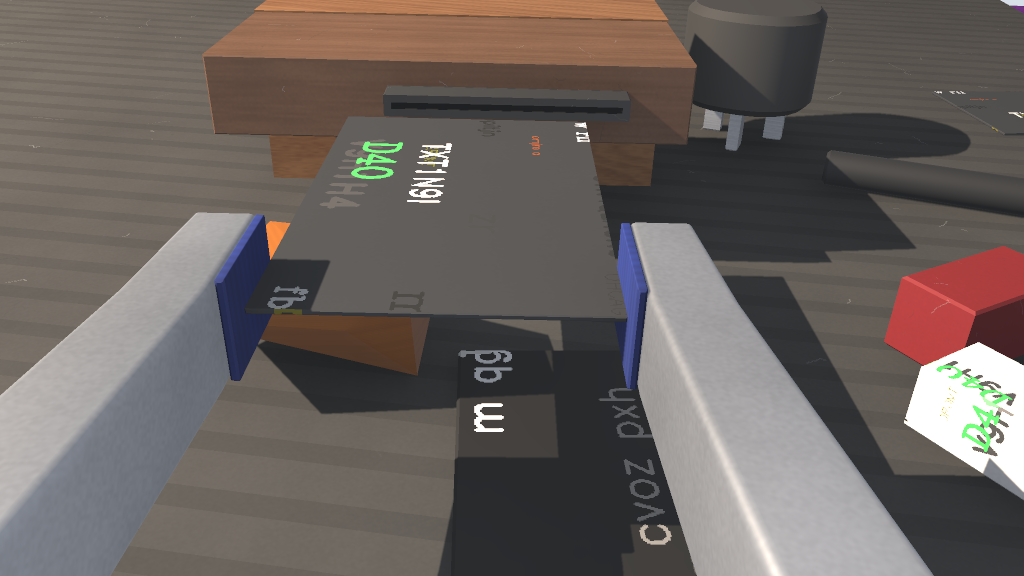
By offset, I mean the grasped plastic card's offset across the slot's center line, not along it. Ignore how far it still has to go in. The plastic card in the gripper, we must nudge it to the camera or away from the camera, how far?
To the camera, 1 mm.

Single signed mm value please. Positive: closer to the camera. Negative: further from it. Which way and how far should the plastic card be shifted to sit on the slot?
1

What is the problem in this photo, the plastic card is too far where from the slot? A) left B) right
A

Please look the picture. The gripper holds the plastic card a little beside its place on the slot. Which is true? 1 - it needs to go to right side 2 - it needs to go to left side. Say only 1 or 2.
1
